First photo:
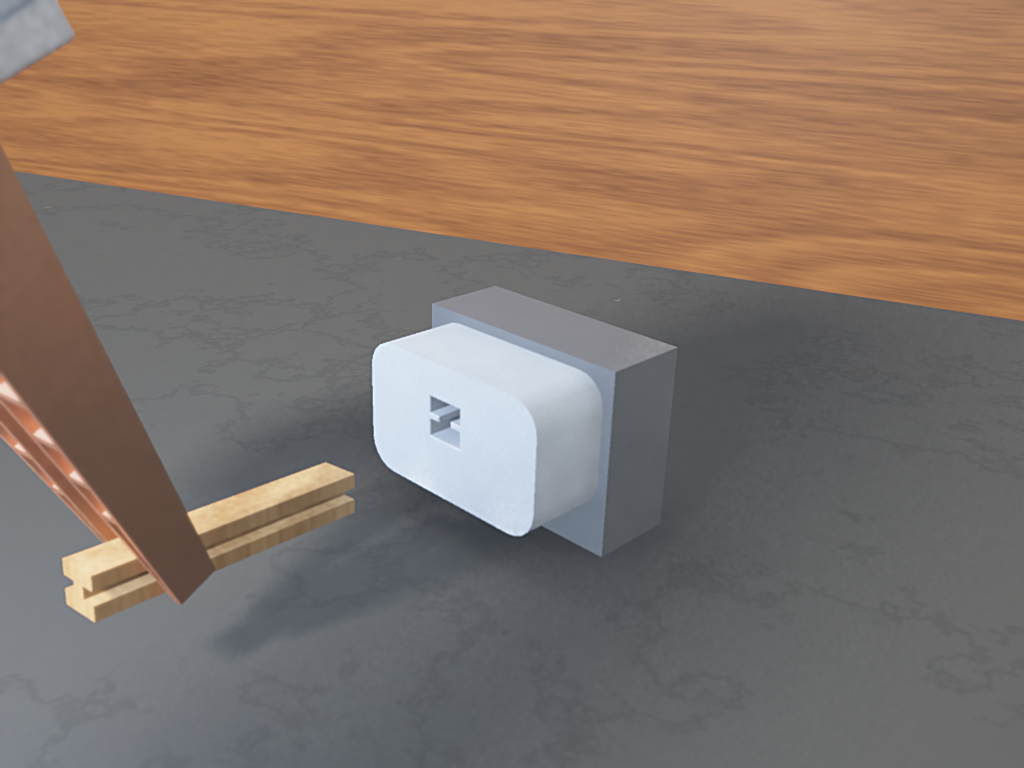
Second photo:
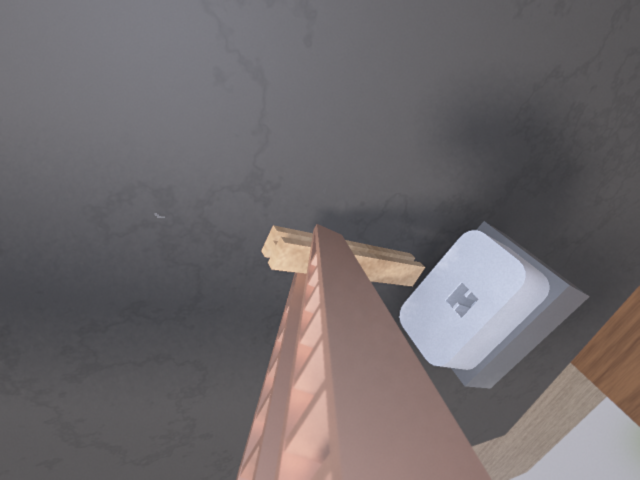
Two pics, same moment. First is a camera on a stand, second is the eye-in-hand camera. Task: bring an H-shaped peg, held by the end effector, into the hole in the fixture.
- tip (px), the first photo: (339, 487)
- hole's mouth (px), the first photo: (444, 422)
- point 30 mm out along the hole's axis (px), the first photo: (346, 460)
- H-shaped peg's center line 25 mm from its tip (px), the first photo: (253, 521)
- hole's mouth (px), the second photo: (461, 299)
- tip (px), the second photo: (411, 269)
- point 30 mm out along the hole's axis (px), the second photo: (419, 285)
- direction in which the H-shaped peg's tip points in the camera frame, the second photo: [0.79, 0.15, 0.59]
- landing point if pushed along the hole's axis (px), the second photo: (453, 285)
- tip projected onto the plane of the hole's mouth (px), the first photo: (438, 447)
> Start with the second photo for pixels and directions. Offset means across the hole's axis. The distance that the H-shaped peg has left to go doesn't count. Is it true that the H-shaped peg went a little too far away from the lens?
Yes
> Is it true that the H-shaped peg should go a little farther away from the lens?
No
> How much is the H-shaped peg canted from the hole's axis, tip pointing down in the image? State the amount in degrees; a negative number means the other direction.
-7.3
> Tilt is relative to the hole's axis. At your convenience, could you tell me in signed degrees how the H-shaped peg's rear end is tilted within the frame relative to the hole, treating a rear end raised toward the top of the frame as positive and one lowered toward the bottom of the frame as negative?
-7.3°
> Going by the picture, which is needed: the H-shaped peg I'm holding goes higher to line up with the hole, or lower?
lower
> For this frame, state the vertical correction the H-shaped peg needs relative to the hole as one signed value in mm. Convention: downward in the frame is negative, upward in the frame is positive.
-5 mm
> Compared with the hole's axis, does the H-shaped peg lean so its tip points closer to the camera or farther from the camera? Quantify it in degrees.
1.5 deg farther
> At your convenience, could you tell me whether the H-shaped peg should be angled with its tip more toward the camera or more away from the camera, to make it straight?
Toward
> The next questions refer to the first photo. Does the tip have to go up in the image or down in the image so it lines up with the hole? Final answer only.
up
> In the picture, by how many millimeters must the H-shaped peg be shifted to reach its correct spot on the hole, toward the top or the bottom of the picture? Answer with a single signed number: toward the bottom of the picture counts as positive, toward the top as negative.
-5 mm
